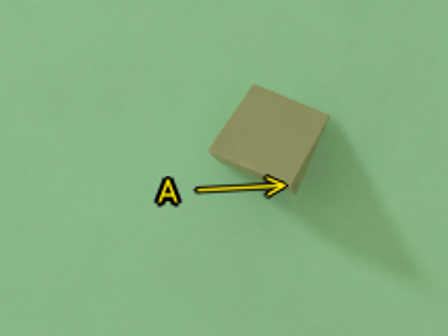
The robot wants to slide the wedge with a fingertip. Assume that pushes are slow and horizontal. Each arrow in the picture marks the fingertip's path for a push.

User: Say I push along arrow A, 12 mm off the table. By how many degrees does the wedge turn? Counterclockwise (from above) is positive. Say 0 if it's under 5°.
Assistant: 18
